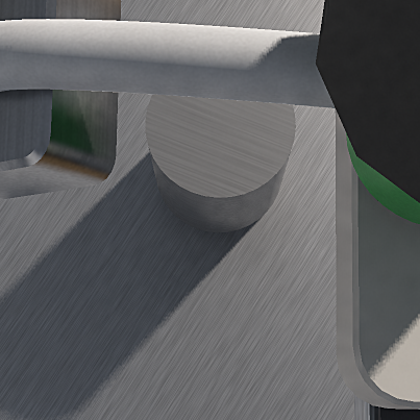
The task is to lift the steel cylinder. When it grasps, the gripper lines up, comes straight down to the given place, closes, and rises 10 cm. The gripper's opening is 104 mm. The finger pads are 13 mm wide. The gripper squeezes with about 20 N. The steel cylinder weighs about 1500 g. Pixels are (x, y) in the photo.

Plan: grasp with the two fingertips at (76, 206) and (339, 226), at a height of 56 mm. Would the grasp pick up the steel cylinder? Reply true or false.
false
